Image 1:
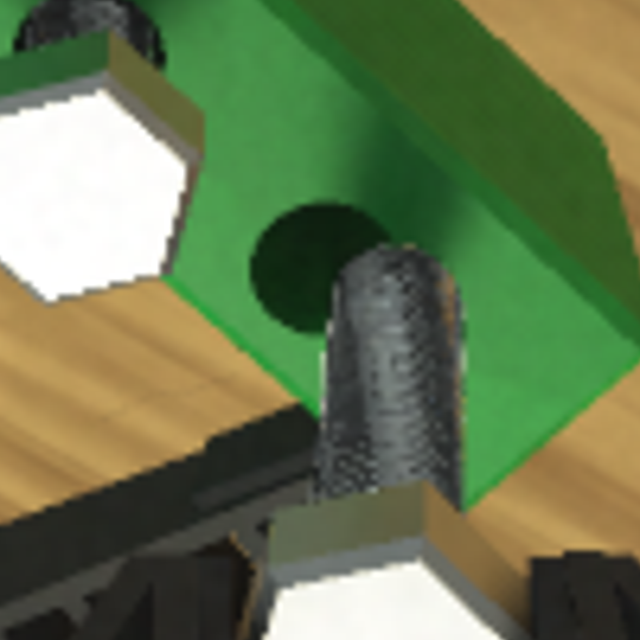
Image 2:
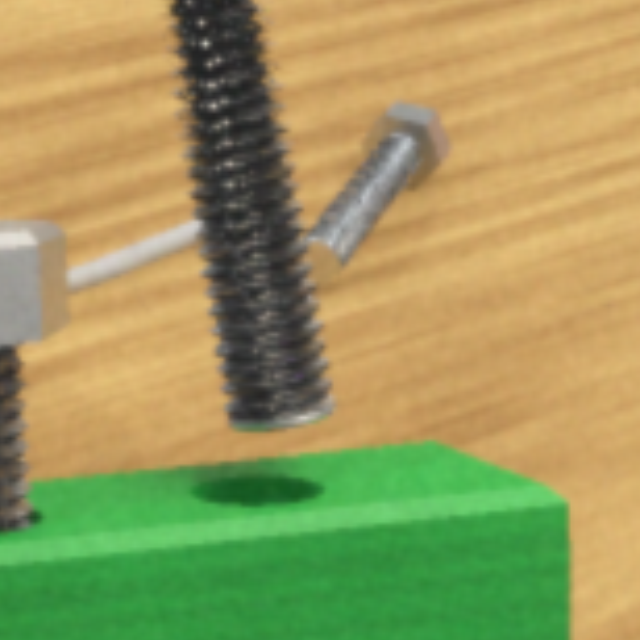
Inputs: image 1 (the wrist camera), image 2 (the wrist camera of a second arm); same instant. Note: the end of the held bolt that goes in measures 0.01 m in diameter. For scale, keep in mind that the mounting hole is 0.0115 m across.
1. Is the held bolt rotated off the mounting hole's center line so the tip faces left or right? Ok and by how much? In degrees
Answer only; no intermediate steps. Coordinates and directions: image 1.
right, 4°
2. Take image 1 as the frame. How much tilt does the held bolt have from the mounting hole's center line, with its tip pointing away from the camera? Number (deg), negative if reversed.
7
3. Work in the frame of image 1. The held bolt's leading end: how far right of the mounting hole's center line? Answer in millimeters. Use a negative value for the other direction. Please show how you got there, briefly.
Tip at (396, 303), mounting hole at (324, 269)
Gap along the axis ≈ 5.3 mm
Pushed straight in, it lands at (392, 271)
Its miss has a component of 67.6 px right
Scale that way ≈ 13.09 px/mm
Offset = 67.6 / 13.09 = 5.2 mm
=> 5.2
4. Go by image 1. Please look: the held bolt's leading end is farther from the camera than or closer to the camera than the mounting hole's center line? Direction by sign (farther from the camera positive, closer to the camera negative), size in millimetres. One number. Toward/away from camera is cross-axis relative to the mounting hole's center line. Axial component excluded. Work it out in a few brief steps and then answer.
Image 1: tip at (396, 303), mounting hole at (324, 269)
Image 2: tip at (281, 418), mounting hole at (257, 490)
Let g be the gap along the axis, d the offset away from image 1's camera, and s the offset to the right in image 1
s ≈ 5.2 mm
In image 1 it looks 2.9 mm out along the axis: 0.45 g + 0.89 d - 0.02 s = 2.9
In image 2 it looks 6.2 mm out along the axis: 0.97 g - 0.07 d + 0.21 s = 6.2
Solving: g = 5.3 mm, d = 0.7 mm
=> 0.7
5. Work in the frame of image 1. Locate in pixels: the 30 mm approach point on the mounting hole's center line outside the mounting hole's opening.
(339, 468)
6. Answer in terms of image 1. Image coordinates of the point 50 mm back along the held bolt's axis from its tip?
(383, 600)
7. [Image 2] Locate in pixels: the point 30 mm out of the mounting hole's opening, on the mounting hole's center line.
(247, 138)
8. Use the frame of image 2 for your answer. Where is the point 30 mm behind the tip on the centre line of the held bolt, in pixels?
(224, 77)
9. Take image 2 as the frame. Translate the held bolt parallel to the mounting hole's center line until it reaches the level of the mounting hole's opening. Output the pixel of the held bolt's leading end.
(283, 477)
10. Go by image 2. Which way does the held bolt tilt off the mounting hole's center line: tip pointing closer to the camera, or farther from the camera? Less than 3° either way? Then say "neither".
neither
